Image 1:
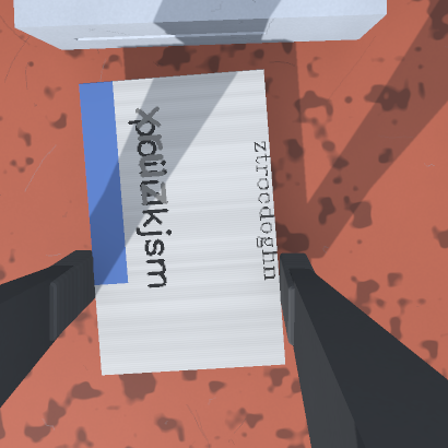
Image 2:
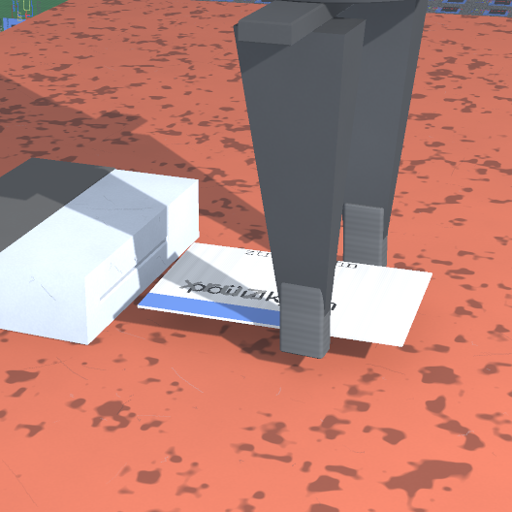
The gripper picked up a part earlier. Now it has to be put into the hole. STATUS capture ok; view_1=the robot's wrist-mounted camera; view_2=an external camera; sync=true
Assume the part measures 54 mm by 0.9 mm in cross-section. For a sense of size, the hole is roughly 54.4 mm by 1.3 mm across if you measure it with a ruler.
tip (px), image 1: (171, 76)
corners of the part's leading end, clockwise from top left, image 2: (192, 243), (192, 246), (138, 305), (138, 303)
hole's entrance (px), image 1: (170, 36)
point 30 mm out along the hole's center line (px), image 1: (173, 139)
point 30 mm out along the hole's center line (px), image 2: (216, 280)
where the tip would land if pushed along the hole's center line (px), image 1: (169, 36)
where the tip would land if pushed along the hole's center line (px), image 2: (135, 268)
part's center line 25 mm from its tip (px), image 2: (236, 282)
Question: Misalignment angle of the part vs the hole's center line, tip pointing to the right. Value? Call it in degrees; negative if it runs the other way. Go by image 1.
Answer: -3
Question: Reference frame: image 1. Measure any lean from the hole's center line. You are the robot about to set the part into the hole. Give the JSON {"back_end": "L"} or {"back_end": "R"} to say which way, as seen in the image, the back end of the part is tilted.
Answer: {"back_end": "R"}
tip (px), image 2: (166, 273)
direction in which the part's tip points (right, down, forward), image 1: [-0.07, -1.00, -0.01]
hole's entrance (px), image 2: (135, 268)
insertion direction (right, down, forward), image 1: [-0.03, -1.00, -0.01]
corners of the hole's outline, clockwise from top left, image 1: (80, 38), (260, 32), (259, 33), (82, 39)
